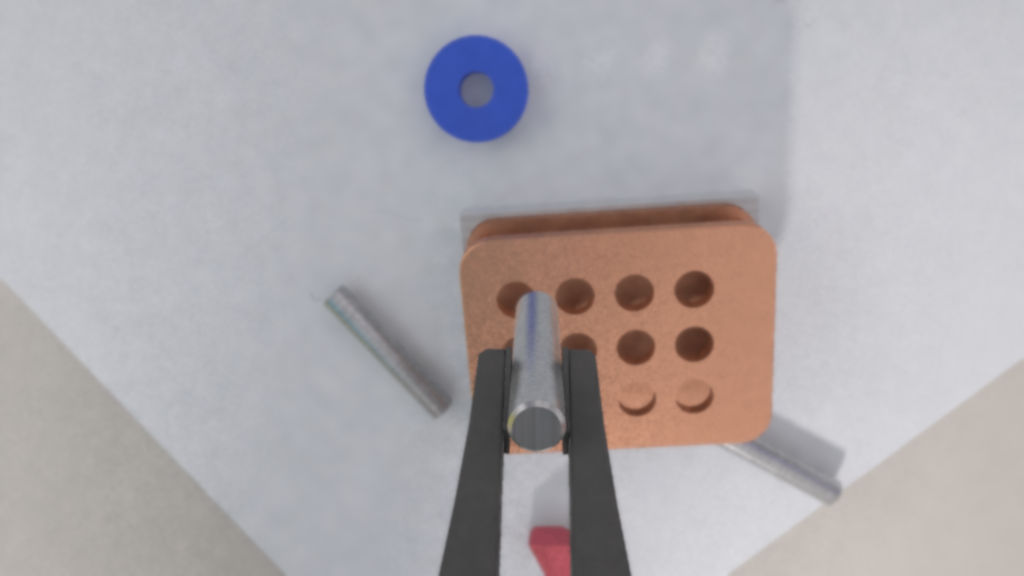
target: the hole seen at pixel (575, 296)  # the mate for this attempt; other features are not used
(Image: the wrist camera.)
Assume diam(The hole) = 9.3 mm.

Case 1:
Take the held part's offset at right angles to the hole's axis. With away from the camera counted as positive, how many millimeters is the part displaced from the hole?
-10 mm
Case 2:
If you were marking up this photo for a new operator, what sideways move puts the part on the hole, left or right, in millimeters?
Right, 8 mm
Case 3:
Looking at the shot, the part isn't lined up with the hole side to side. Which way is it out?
Left
